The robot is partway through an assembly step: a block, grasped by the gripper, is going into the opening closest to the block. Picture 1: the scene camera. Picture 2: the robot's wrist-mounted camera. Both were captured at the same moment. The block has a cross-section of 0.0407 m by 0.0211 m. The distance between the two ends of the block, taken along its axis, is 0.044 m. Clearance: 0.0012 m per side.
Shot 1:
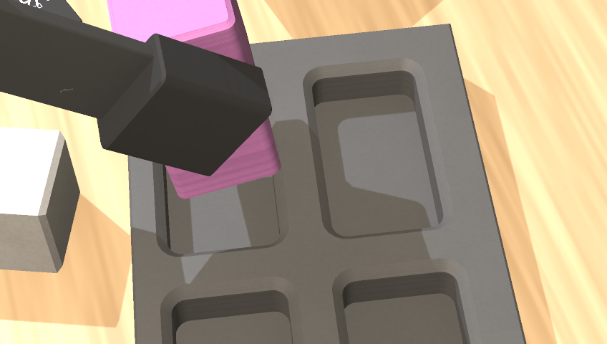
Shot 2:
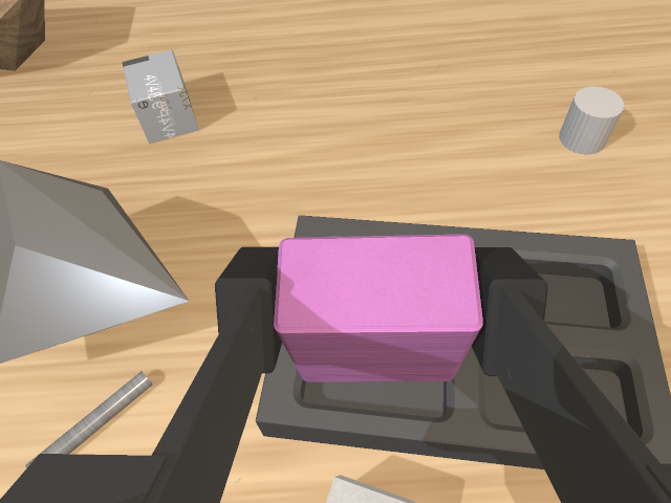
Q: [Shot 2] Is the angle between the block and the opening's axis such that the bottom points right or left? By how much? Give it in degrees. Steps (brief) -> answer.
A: Bottom at (376, 343)
30 mm back along its center line: (376, 305)
If it were straight, that would be at (379, 288)
The difference has a component of 2.1 px left
At about 4.43 px/mm, that's 2.1 / 4.43 = 0.5 mm
Its top leans asin(0.5 / 30) = 1° that way, so its bottom points right
=> 1° right
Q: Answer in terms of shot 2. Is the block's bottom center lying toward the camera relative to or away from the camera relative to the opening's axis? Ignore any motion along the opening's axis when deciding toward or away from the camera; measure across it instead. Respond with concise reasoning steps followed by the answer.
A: Shot 2: bottom at (376, 343), opening at (375, 369)
Shot 1: bottom at (214, 111), opening at (216, 160)
Let g be the gap along the axis, d the offset away from shot 2's camera, and s the offset to the right in shot 2
s ≈ 0.0 mm
In shot 2 it looks 6.9 mm out along the axis: 0.37 g + 0.93 d = 6.9
In shot 1 it looks 9.9 mm out along the axis: 0.6 g - 0.8 s = 9.9
Solving: g = 16.5 mm, d = 0.9 mm
=> Away
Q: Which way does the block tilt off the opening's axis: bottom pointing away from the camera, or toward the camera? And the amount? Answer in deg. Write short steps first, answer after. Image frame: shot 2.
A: Bottom at (376, 343)
30 mm back along its center line: (376, 305)
If it were straight, that would be at (379, 288)
The difference has a component of 16.3 px toward the camera
At about 3.85 px/mm, that's 16.3 / 3.85 = 4.2 mm
Its top leans asin(4.2 / 30) = 8° that way, so its bottom points away from the camera
=> 8° away
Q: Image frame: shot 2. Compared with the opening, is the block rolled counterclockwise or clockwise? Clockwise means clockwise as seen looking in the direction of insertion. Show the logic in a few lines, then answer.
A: Across its bottom, its midline runs from (306, 344) to (447, 343)
Matched to the opening, that would run from (306, 337) to (447, 350)
So it's rolled about 6° counterclockwise
=> Counterclockwise
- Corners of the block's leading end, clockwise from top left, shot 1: (155, 56), (242, 32), (278, 172), (183, 198)
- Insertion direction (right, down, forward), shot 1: [0.03, 0.59, 0.81]
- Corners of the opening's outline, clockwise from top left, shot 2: (310, 327), (448, 340), (447, 416), (297, 400)
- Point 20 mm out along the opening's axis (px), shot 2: (376, 341)
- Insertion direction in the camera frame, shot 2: [0.04, 0.56, 0.82]
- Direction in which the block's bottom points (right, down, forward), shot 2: [0.07, 0.44, 0.89]
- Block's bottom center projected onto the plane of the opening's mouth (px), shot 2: (375, 367)
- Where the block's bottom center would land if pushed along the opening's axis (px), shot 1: (220, 160)
